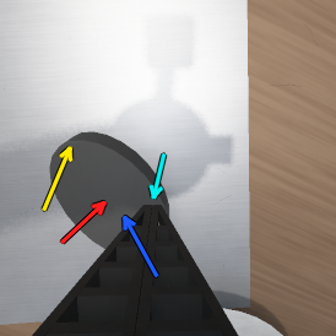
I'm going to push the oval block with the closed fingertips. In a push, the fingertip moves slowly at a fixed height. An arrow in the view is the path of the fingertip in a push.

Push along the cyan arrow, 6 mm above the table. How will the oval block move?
It slides, and turns clockwise by about 25° (seen from above).
